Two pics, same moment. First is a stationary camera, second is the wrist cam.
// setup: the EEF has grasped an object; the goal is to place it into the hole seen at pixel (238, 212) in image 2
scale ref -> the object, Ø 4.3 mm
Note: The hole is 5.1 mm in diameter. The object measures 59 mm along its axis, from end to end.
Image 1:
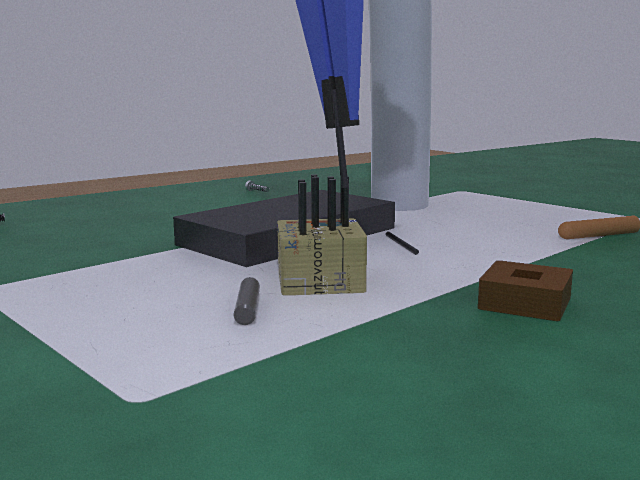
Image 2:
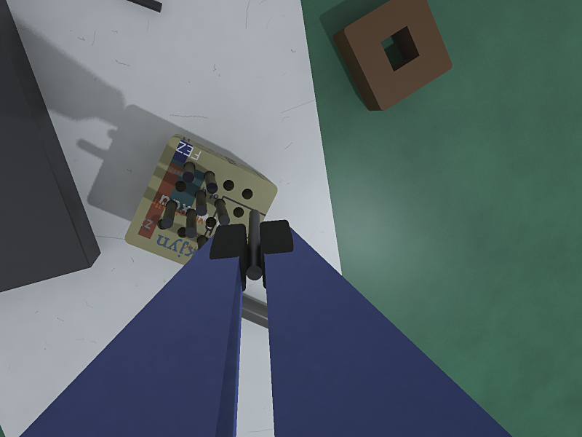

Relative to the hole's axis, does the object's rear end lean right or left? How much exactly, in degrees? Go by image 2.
8° left

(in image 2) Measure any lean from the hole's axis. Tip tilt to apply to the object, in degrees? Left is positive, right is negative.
+8°
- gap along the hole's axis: 28.8 mm
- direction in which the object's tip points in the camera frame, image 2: [-0.08, -0.28, 0.96]

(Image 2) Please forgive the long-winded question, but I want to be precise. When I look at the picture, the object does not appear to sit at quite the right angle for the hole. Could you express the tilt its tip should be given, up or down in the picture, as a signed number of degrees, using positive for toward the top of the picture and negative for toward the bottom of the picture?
-2°
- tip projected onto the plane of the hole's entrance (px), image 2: (246, 200)
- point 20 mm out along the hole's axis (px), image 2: (243, 222)
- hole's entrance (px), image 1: (334, 233)
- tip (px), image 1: (345, 187)
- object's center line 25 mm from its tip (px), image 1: (340, 146)
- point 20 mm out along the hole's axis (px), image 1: (334, 201)
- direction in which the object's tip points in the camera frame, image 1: [0.11, 0.98, 0.15]

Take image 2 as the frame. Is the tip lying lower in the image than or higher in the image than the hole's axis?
higher
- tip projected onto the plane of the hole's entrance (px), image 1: (344, 233)
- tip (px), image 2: (254, 214)
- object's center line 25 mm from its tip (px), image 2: (254, 233)

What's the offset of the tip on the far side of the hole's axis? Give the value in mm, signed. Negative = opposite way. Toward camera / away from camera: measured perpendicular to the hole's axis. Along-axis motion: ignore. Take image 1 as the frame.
0.0
